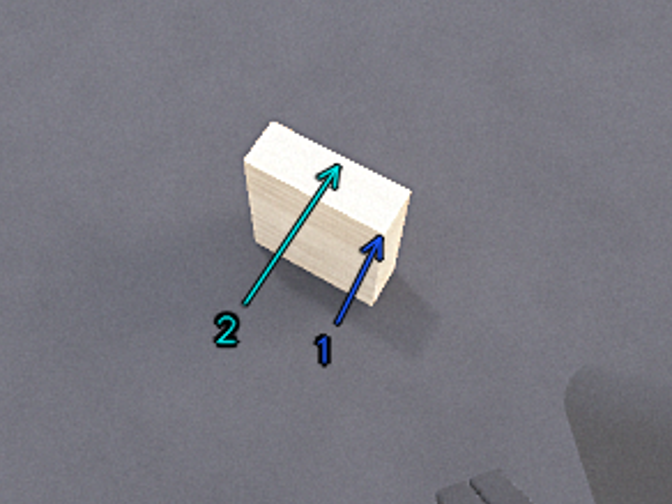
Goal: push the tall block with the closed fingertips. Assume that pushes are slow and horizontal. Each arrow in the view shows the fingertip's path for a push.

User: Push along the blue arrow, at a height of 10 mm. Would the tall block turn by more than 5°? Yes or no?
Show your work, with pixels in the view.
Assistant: The push goes from (337, 322) to (379, 238).
In the view, it goes mostly up.
The center of mass is at (325, 219). Projected to the push's height, it's at (324, 245).
The push's line passes right of the center of mass.
Pushing up, right of the center of mass, turns it counterclockwise.
Answer: Yes
